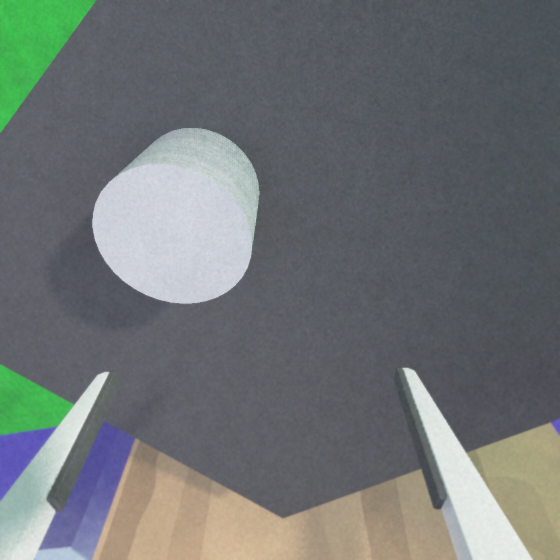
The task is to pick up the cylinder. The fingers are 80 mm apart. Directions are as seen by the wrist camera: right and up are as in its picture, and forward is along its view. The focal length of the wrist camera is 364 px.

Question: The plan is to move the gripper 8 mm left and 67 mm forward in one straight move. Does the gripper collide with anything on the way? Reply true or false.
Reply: false

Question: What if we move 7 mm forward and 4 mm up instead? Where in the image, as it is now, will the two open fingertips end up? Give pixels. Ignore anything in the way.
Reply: [129, 356] and [387, 352]

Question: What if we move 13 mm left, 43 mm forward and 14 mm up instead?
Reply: [134, 315] and [329, 312]

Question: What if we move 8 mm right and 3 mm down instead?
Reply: [146, 385] and [422, 382]

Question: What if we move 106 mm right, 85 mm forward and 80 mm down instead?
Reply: [392, 485] and [547, 484]

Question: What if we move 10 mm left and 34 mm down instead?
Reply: [83, 492] and [359, 491]

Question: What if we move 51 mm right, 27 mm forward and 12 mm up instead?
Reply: [291, 325] and [512, 322]

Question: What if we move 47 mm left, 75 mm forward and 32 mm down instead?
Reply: [90, 400] and [251, 398]
